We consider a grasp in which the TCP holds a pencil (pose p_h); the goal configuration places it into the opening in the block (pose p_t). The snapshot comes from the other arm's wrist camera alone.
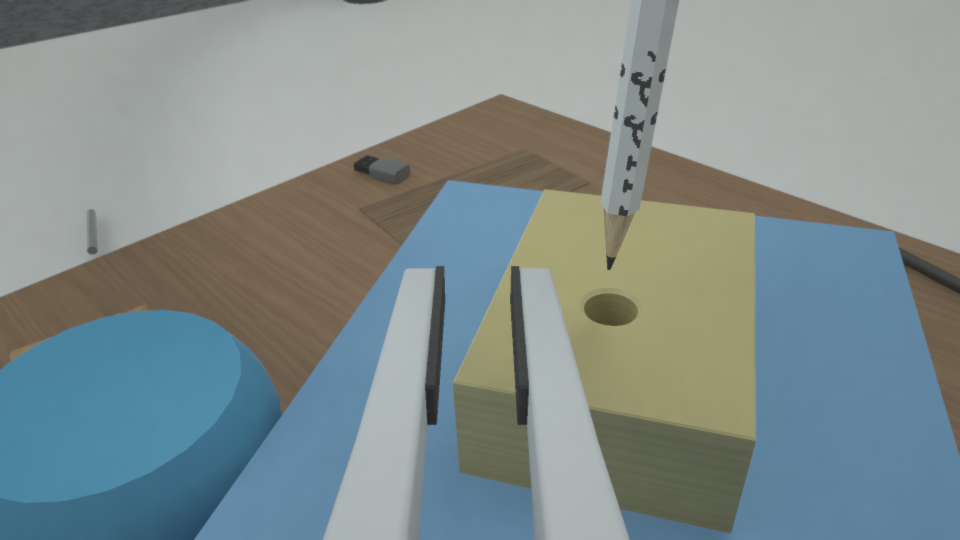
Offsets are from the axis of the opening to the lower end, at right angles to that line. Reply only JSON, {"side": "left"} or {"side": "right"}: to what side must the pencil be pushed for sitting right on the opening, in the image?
{"side": "right"}
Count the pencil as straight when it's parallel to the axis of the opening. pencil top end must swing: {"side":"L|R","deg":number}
{"side":"L","deg":4}
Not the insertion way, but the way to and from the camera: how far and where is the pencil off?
1.4 mm too close to the camera
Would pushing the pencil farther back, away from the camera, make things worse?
No
